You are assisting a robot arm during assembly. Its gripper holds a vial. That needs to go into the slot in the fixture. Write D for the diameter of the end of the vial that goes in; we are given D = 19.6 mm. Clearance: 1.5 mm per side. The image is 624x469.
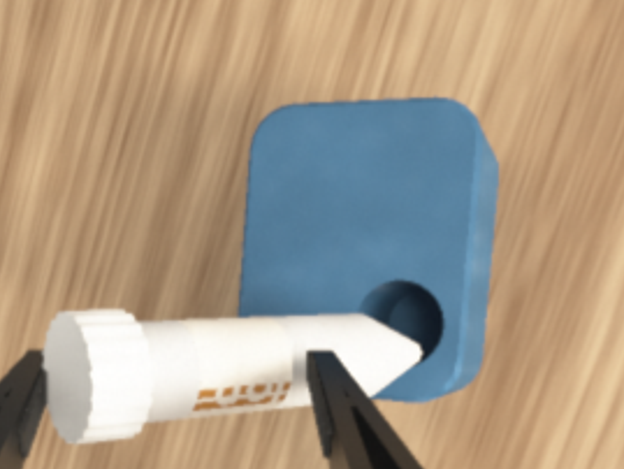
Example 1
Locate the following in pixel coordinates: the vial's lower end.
x=413, y=352
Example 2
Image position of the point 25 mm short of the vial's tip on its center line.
x=332, y=358
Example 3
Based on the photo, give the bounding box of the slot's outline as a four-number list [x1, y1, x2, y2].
[355, 280, 444, 368]
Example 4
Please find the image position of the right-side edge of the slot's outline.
x=444, y=323
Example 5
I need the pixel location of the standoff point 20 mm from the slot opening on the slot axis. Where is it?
x=380, y=322
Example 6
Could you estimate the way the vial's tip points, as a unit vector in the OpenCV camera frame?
[0.85, -0.06, 0.52]
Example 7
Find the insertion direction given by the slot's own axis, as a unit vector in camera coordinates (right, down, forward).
[0.42, -0.02, 0.91]
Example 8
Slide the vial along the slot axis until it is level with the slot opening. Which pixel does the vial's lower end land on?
x=421, y=352
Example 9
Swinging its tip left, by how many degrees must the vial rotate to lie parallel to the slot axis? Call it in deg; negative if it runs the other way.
34
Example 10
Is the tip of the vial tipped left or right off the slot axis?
right
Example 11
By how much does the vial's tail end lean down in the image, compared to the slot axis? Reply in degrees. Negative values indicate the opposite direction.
3
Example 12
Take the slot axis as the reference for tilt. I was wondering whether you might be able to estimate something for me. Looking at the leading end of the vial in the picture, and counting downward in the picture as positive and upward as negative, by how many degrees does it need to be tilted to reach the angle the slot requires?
+3°
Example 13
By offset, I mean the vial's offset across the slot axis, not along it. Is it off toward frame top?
No
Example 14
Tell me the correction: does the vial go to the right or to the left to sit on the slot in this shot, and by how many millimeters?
To the left, 6 millimeters
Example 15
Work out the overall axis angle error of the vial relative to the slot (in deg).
34
